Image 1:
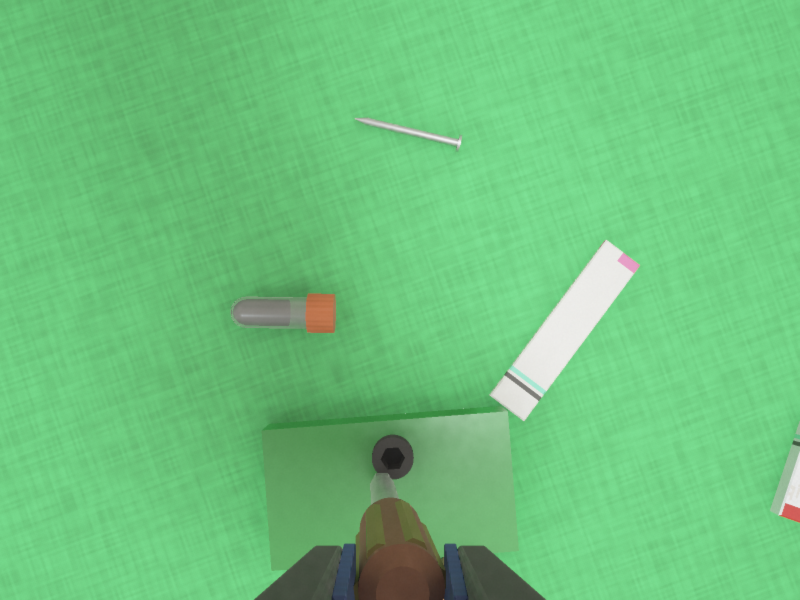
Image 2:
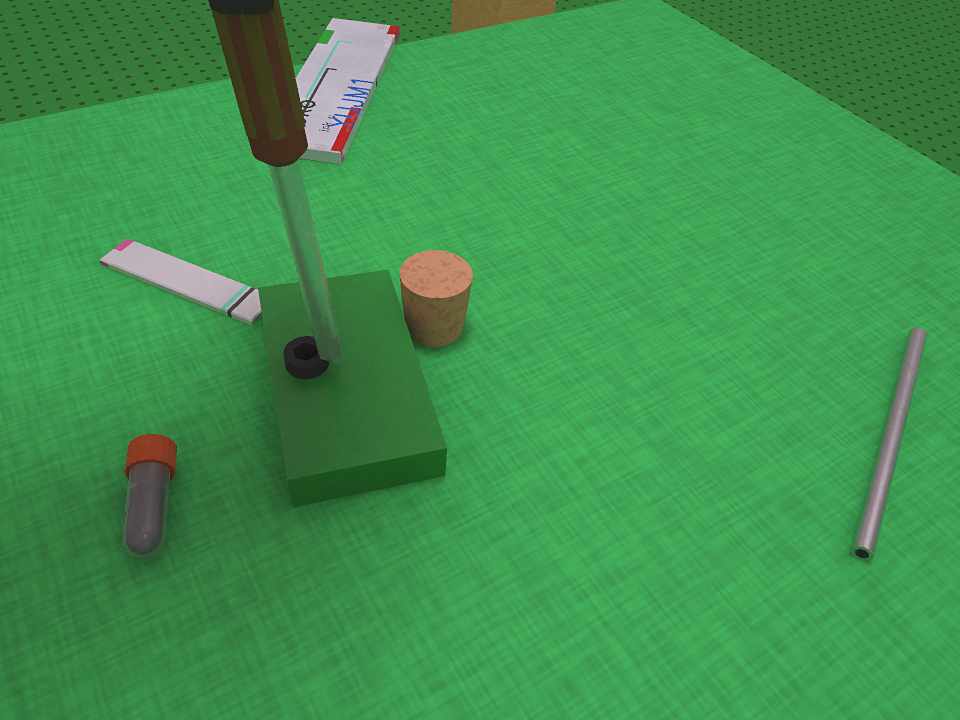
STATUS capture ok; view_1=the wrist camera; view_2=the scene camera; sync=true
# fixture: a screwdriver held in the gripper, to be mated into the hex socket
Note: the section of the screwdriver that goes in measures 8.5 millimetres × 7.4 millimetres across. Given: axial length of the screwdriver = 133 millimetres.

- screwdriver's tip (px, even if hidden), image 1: (381, 483)
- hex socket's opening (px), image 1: (392, 458)
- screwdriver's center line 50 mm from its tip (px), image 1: (386, 507)
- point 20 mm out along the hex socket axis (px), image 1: (392, 470)
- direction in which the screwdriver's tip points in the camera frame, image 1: [-0.05, 0.12, 0.99]
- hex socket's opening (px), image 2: (305, 351)
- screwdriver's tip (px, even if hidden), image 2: (330, 354)
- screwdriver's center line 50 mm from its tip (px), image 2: (302, 236)
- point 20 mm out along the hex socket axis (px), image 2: (299, 309)
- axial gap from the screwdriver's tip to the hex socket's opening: 1.6 mm
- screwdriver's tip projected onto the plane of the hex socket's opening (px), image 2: (331, 357)
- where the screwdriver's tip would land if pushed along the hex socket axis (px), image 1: (381, 482)
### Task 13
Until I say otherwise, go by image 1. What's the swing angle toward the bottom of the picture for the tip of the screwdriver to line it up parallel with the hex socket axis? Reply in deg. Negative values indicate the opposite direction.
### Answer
-5
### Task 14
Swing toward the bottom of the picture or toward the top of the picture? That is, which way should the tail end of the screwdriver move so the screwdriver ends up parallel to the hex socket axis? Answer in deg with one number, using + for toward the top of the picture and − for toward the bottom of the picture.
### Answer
-5
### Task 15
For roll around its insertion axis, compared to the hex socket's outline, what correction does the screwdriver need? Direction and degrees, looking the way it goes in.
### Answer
Counterclockwise 4°
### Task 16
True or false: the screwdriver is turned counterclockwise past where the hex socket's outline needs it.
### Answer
False
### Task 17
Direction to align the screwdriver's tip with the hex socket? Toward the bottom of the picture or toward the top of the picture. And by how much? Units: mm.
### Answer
up, 8.4 mm
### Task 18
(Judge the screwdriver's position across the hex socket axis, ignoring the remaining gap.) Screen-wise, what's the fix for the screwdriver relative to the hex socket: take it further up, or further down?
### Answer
Take it further up on the screen.
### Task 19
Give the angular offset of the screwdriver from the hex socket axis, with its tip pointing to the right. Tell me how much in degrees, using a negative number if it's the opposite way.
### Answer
-2
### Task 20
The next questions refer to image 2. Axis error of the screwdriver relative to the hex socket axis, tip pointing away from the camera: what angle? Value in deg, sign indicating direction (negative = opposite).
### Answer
-2
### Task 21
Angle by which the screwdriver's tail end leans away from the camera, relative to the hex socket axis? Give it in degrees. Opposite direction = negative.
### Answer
2
